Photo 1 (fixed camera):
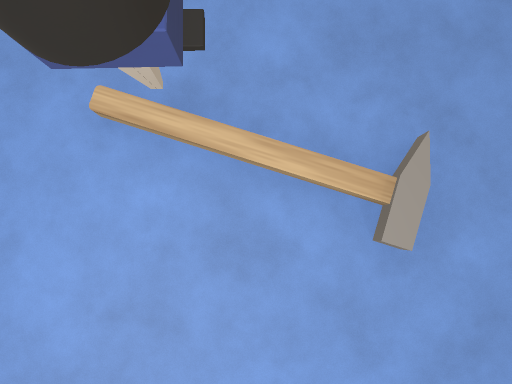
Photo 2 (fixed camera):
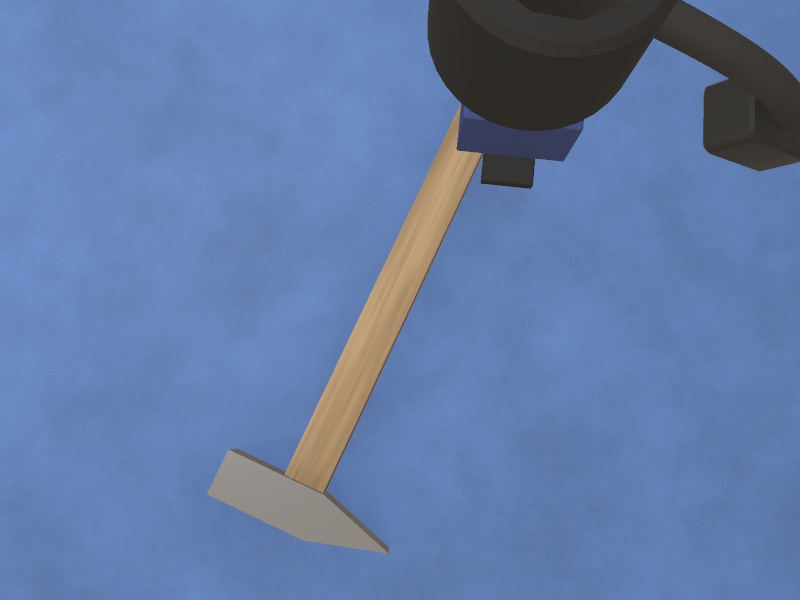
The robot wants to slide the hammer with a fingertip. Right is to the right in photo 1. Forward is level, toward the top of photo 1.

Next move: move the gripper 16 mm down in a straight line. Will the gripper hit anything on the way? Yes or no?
No
